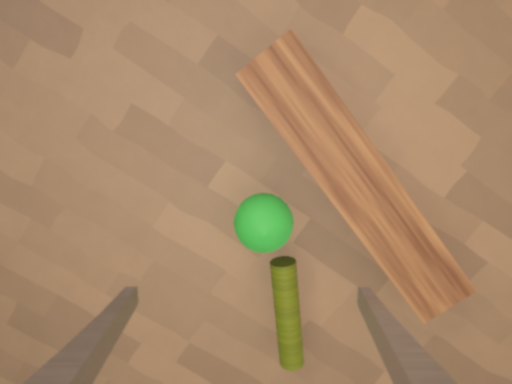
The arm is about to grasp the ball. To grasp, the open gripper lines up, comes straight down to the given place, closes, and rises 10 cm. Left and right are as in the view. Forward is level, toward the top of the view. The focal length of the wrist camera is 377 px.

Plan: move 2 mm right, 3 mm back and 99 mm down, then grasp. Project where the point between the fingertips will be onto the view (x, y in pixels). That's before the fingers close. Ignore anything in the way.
[255, 217]

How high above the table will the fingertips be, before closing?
36 mm

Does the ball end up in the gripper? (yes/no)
no

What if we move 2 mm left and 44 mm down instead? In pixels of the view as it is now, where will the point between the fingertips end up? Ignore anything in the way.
[246, 247]

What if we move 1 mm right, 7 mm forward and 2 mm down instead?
[250, 273]

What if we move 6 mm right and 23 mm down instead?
[264, 267]

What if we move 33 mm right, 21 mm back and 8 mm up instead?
[340, 359]

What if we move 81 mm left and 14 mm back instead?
[30, 327]

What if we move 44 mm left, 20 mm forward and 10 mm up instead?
[108, 254]

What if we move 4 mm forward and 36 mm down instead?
[250, 246]
